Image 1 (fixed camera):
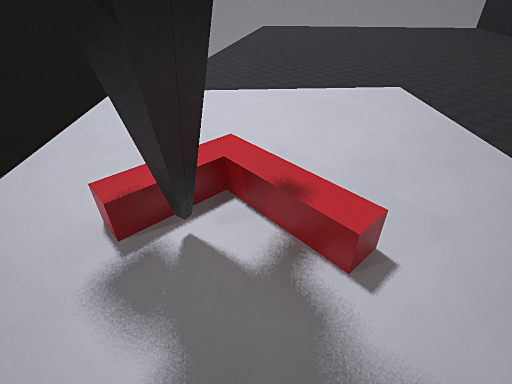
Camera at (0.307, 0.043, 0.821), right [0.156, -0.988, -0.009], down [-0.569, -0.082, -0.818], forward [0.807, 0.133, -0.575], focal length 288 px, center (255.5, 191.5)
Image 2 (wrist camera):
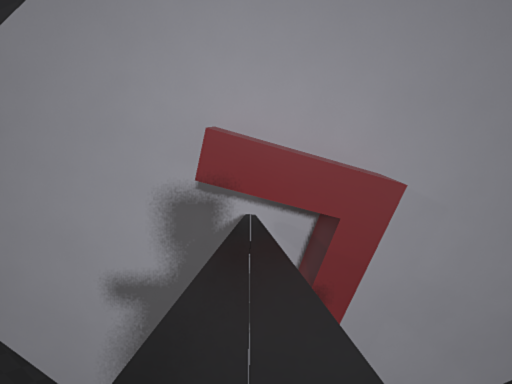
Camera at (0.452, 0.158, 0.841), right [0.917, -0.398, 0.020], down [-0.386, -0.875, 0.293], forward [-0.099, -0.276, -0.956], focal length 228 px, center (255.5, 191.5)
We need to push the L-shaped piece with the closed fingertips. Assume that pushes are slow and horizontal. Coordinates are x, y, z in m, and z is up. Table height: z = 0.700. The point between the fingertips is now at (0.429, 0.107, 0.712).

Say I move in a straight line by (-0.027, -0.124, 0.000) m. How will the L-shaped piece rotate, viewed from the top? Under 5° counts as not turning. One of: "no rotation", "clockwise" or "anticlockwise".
no rotation
